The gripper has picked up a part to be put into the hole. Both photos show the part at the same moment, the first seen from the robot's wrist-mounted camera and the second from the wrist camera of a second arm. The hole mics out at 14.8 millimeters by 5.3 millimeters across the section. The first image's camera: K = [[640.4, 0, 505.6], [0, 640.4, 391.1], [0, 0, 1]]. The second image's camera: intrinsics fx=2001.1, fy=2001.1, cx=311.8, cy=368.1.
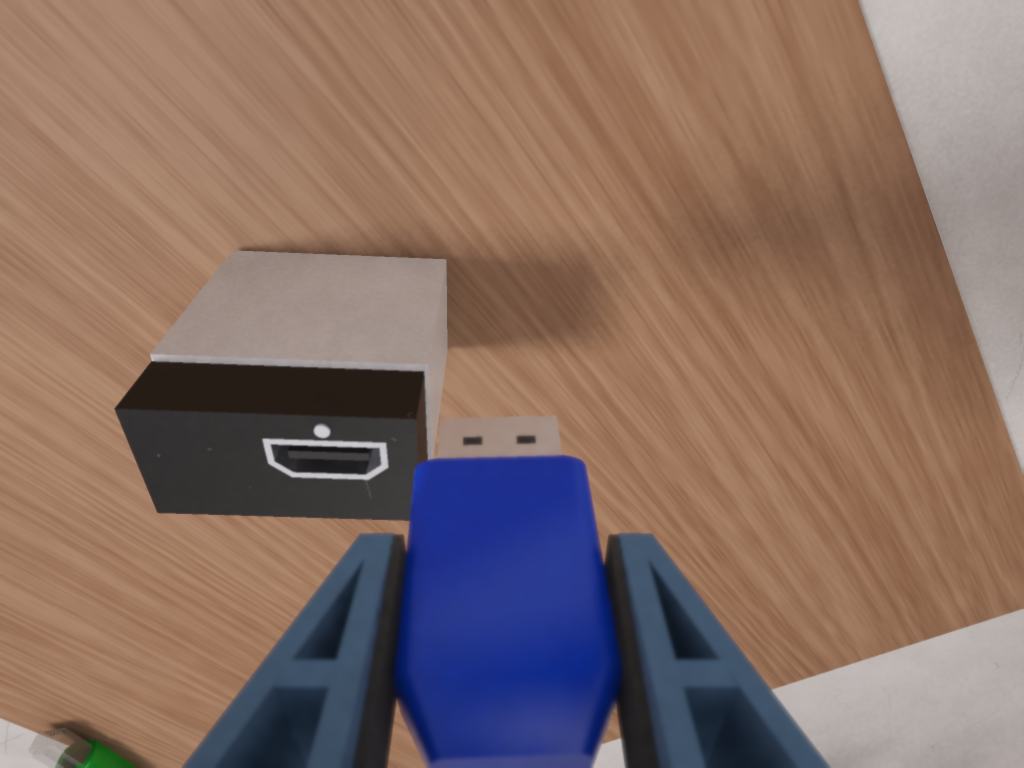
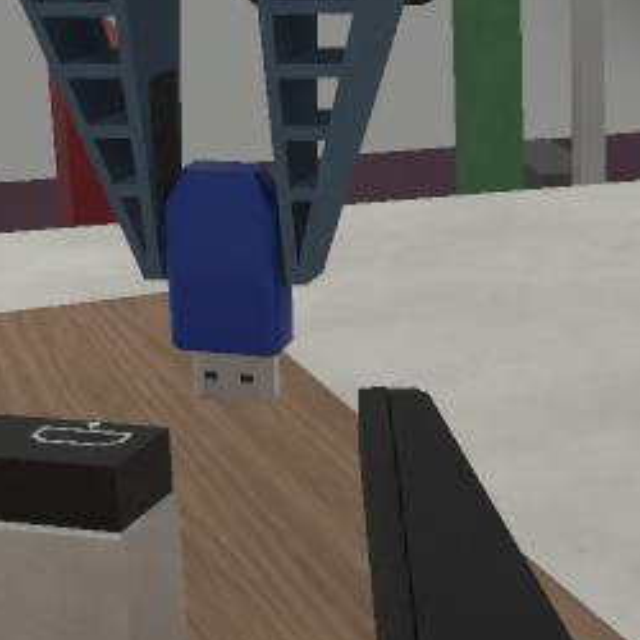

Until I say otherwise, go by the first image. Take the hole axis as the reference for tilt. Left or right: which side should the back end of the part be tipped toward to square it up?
Left

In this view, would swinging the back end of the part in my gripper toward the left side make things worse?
No

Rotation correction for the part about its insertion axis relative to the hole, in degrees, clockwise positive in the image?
+3

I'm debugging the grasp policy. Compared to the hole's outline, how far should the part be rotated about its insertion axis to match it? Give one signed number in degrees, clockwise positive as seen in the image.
3°

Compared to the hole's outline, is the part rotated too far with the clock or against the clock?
against

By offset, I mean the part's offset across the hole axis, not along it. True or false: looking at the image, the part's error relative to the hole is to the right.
True

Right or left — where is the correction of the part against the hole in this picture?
Left

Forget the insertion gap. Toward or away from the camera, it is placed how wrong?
Too much toward the camera

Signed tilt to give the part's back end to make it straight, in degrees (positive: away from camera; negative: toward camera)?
-2°

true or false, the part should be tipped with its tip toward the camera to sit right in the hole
false

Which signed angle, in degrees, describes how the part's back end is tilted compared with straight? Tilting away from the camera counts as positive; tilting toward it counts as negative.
+2°
